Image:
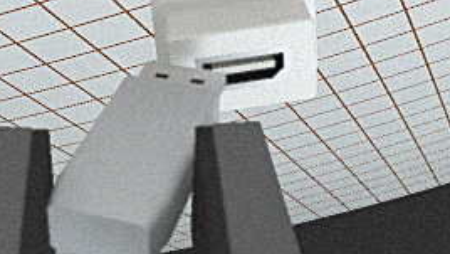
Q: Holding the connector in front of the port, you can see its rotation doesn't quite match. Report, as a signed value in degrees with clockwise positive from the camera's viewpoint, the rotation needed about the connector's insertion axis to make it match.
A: -7 degrees
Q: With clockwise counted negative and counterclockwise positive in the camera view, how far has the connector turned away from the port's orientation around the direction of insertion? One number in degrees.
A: -7°
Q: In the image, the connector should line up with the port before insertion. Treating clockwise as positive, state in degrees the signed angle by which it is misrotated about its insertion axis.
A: +7°
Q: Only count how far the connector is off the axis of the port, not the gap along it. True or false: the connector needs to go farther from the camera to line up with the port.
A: True
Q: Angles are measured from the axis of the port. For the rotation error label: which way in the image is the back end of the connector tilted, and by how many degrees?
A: Left, 20°
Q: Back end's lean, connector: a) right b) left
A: b
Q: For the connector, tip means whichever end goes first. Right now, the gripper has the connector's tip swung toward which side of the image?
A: Right
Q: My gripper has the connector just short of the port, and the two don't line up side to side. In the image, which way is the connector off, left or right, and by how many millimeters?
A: Left, 10.1 mm
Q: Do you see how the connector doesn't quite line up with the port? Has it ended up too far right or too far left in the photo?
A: It's ended up too far left.
